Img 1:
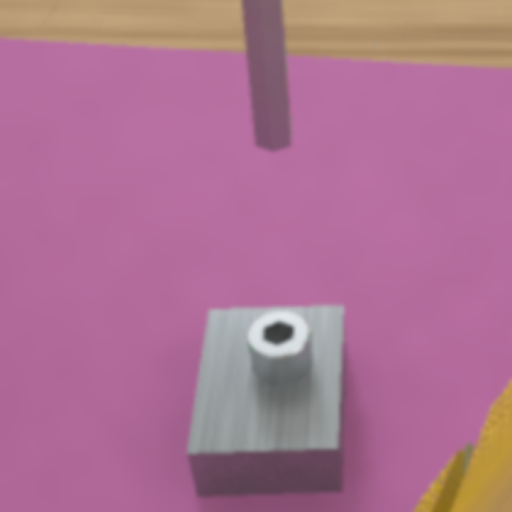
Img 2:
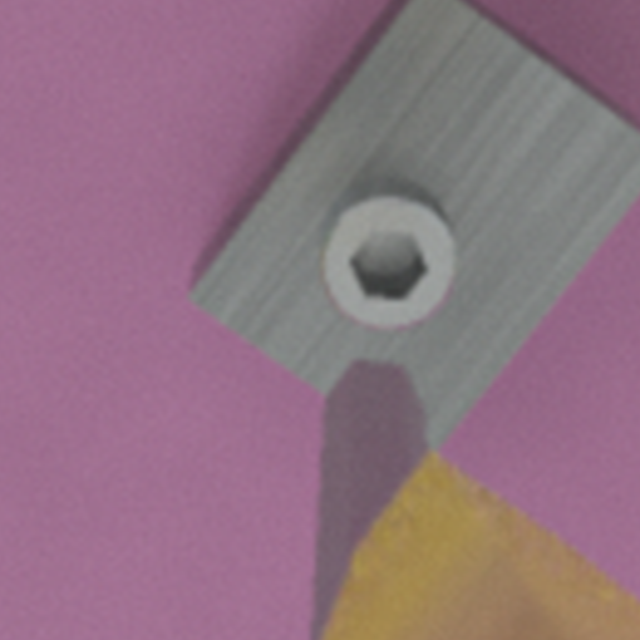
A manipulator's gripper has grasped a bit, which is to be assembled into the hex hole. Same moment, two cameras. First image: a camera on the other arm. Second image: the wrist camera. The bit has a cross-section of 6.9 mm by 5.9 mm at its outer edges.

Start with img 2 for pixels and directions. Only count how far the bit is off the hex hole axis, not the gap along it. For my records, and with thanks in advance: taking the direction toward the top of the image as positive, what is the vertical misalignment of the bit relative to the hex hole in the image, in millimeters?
+2.9 mm

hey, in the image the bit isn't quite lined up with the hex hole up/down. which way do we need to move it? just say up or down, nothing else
down

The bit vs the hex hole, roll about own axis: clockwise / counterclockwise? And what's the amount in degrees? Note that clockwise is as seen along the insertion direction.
counterclockwise, 1°

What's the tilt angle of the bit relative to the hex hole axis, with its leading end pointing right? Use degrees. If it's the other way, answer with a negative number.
1

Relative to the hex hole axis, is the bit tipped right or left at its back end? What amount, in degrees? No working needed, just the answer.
left, 1°
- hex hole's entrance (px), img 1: (278, 332)
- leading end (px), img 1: (273, 141)
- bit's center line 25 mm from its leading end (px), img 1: (263, 13)
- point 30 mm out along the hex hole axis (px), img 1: (262, 215)
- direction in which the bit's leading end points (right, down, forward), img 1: [-0.03, 0.75, 0.66]
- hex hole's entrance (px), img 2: (388, 265)
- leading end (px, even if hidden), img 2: (374, 401)
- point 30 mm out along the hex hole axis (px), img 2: (402, 367)
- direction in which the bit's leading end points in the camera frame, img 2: [0.03, -0.21, 0.98]
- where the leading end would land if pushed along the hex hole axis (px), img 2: (359, 234)
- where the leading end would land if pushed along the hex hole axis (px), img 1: (298, 335)

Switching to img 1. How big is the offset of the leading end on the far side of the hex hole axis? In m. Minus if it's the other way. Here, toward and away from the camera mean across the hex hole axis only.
-0.0014

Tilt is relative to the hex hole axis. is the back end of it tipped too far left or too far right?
right

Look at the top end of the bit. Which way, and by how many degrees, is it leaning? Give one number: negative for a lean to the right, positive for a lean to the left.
-2°
